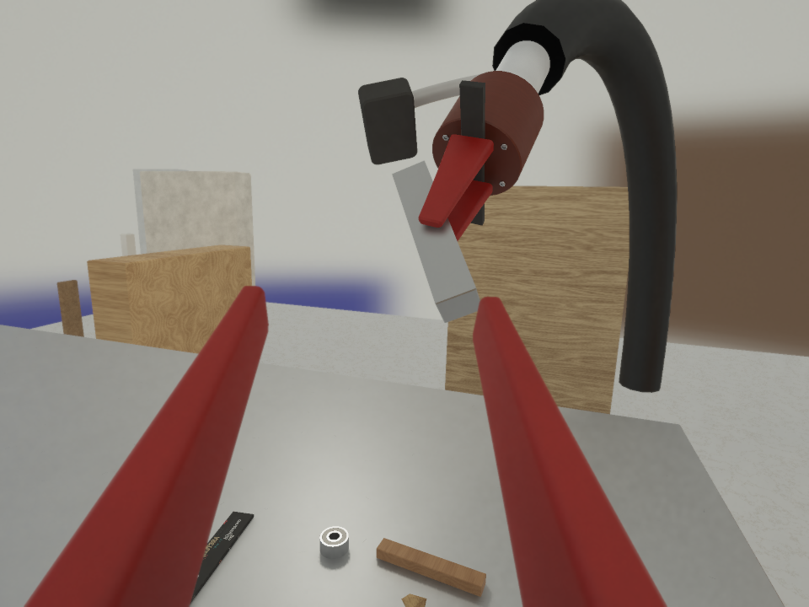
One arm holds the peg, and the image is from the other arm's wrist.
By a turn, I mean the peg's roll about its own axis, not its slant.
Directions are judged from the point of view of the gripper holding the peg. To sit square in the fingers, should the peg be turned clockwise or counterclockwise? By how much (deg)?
counterclockwise, 10°

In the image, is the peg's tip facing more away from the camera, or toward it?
toward
